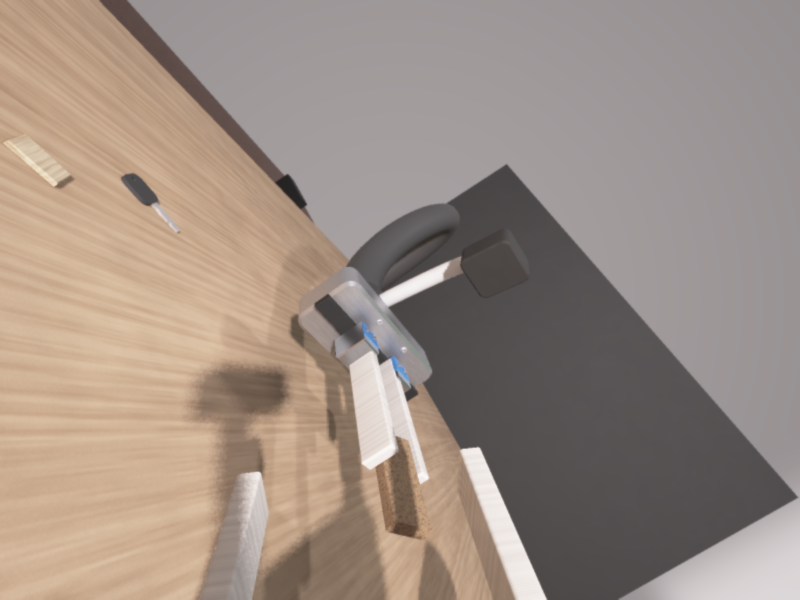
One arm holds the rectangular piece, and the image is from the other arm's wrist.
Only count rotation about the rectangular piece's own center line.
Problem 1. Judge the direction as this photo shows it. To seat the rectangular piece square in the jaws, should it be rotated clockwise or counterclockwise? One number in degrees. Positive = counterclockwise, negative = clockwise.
-22
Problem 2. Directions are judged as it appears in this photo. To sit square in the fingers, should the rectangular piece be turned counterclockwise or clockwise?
Clockwise
